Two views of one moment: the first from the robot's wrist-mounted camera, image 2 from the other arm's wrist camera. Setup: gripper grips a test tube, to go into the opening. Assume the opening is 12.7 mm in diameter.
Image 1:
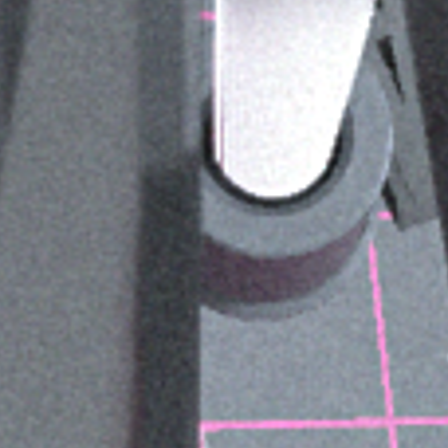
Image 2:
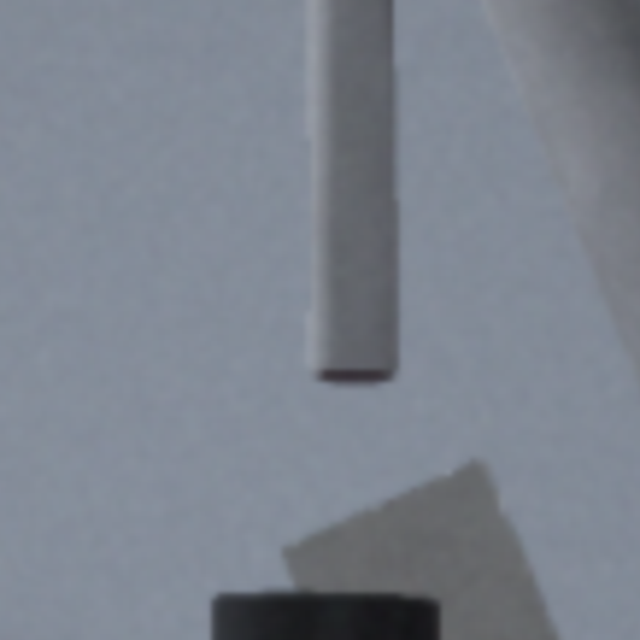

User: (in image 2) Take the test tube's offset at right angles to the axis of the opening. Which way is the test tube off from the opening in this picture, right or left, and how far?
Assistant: Right, 2.4 mm
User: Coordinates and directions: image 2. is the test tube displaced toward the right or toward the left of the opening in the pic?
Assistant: toward the right
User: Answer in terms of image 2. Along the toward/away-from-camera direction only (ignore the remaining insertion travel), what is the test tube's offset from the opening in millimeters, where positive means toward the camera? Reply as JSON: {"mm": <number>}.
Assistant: {"mm": -4.5}
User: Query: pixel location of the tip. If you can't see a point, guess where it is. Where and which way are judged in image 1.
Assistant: (271, 139)
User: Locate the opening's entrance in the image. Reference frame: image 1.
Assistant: (270, 131)
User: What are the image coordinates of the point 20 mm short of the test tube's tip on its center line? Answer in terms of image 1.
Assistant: (280, 79)
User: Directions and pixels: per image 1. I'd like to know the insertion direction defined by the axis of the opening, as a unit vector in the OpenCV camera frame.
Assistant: [0.01, 0.38, 0.92]
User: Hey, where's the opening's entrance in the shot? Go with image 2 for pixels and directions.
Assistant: (326, 597)
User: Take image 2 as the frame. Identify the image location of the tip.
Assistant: (354, 376)
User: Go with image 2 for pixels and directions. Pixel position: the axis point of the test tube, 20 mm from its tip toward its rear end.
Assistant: (353, 180)
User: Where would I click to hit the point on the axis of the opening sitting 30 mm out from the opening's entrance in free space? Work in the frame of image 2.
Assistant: (329, 280)
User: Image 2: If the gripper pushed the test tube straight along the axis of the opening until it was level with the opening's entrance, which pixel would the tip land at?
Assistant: (351, 600)
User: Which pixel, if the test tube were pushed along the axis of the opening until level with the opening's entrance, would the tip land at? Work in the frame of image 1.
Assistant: (263, 190)
